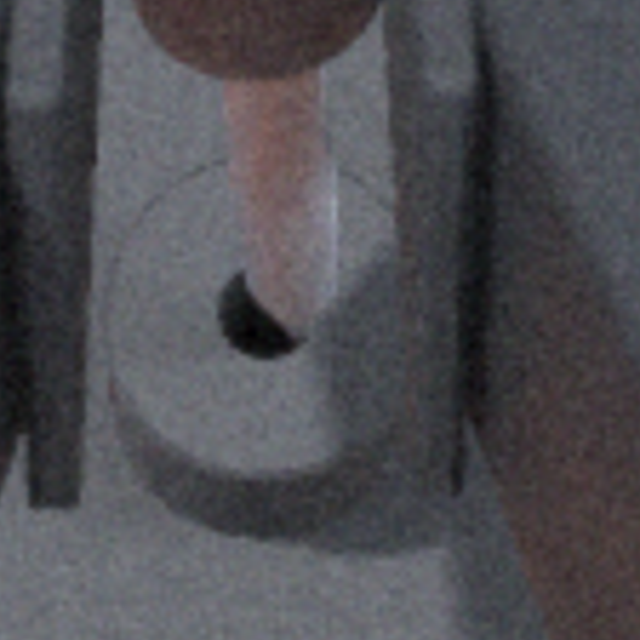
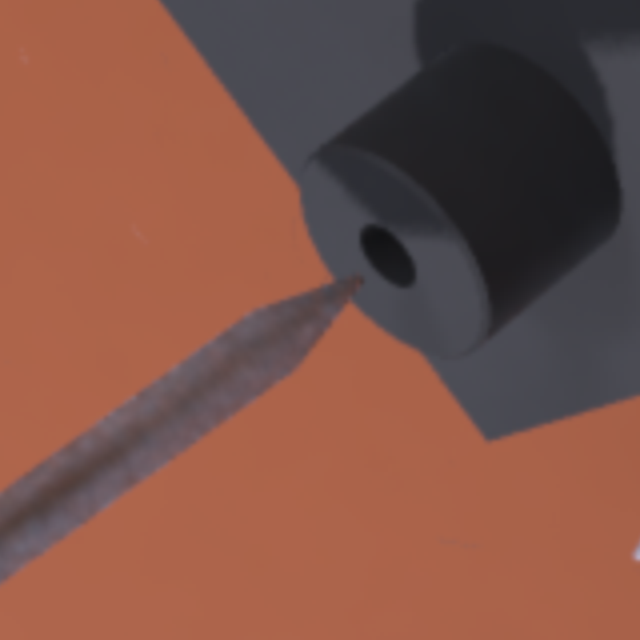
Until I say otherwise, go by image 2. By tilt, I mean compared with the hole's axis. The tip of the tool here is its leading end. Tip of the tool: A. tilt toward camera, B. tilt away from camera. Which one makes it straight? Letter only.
B
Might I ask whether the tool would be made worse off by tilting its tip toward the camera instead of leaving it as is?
Yes
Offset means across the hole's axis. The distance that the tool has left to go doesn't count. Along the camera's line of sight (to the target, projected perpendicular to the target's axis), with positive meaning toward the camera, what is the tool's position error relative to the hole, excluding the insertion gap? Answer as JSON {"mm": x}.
{"mm": 3}
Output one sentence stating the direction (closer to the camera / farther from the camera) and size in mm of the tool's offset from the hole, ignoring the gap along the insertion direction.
The tool is 3 mm closer to the camera.
